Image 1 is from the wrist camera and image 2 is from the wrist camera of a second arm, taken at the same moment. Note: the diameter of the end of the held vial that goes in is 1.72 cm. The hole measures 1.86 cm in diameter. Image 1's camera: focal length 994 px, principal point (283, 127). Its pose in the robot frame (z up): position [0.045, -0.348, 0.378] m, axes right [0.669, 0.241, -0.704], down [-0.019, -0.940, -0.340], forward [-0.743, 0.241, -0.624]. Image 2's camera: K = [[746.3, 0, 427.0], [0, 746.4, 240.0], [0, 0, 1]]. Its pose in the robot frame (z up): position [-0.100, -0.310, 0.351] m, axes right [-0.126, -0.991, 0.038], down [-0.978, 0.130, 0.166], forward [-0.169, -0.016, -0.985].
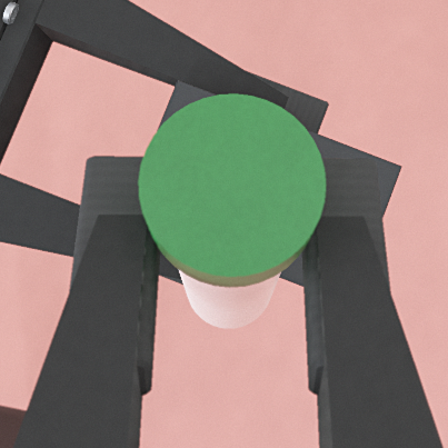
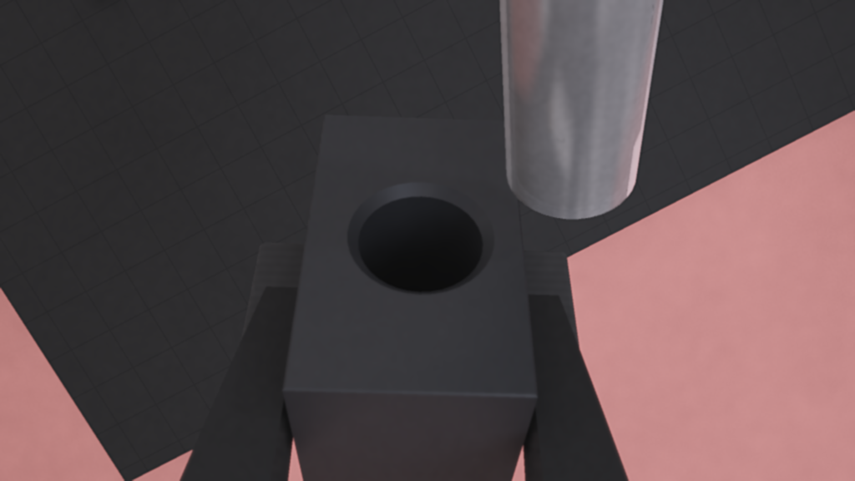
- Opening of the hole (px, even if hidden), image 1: (260, 194)
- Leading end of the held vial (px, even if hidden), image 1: (229, 285)
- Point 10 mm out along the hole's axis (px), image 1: (260, 191)
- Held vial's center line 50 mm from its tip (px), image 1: (230, 245)
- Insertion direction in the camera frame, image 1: [-0.02, 0.13, 0.99]
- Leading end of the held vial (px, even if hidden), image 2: (570, 175)
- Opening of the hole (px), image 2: (421, 234)
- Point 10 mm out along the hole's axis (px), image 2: (423, 187)
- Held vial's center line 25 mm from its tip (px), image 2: (579, 18)
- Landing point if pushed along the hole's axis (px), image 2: (555, 233)
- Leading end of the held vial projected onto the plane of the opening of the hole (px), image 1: (231, 284)
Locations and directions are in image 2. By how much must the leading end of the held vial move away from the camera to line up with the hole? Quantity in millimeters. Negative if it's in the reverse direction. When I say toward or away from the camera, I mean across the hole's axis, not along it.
-4
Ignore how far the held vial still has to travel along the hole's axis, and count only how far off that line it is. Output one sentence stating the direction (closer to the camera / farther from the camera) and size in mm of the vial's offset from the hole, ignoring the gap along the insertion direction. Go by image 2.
The vial is 4 mm farther from the camera.
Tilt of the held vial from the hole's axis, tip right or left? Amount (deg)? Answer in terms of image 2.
Right, 8 deg
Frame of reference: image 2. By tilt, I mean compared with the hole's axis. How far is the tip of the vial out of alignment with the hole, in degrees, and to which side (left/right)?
8 degrees, right
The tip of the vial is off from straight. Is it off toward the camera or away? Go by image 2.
away
